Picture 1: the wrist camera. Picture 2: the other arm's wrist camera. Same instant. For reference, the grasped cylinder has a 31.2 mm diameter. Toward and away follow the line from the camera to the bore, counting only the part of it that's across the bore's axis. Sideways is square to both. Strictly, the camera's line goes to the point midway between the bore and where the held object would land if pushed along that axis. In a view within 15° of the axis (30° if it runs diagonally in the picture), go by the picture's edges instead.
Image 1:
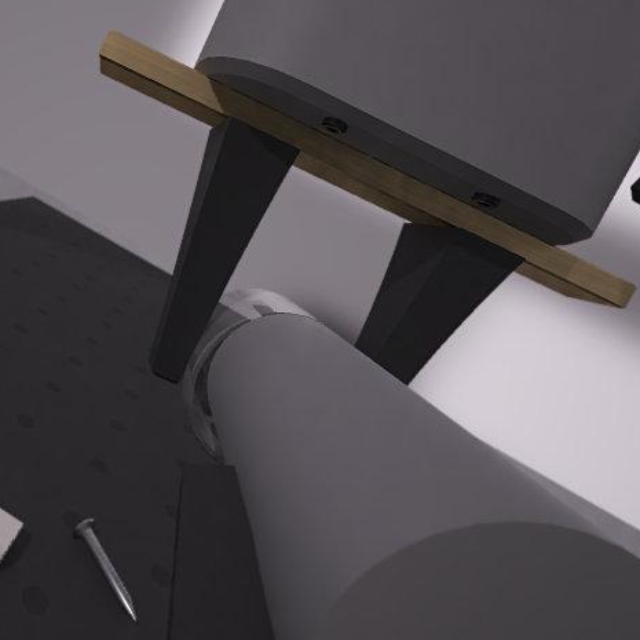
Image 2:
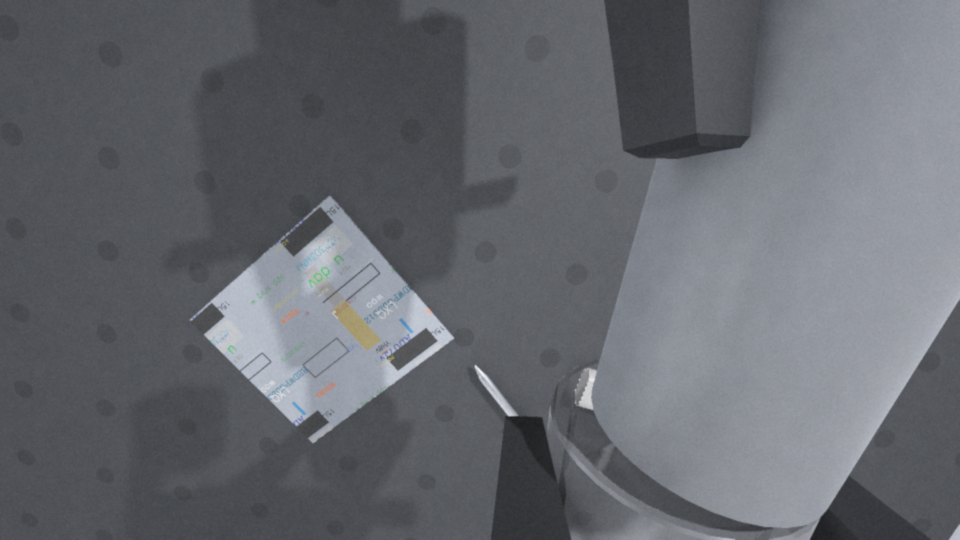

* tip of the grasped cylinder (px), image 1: [281, 386]
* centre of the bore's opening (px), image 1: [274, 398]
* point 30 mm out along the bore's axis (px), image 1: [329, 474]
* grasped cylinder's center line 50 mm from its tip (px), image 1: [382, 535]
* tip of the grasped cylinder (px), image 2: [697, 425]
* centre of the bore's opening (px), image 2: [671, 423]
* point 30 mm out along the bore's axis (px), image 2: [720, 244]
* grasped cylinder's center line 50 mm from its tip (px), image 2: [855, 45]
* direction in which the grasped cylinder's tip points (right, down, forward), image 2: [-0.13, 0.93, 0.35]
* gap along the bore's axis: 3 mm
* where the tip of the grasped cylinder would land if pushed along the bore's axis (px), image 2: [692, 441]
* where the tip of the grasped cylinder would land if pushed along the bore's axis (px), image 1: [277, 380]

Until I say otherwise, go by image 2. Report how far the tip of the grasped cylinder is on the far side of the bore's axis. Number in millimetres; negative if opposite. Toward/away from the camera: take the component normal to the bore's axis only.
-2

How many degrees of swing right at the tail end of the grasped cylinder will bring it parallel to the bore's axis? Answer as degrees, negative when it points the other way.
-4

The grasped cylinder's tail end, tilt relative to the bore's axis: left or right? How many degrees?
right, 4 degrees

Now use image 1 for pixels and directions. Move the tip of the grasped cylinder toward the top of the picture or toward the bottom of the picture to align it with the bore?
down

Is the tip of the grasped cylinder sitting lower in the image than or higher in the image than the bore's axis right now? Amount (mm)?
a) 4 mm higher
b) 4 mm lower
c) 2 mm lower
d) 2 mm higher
a

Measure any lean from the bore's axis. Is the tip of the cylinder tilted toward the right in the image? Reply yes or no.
yes
